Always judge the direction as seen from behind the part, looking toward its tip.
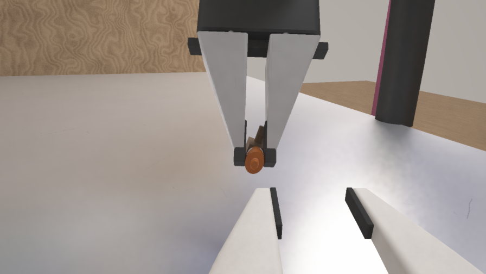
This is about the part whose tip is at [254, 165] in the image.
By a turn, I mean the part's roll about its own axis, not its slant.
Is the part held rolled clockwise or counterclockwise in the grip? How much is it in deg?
18° counterclockwise

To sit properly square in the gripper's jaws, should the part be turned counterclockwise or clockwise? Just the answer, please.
Clockwise
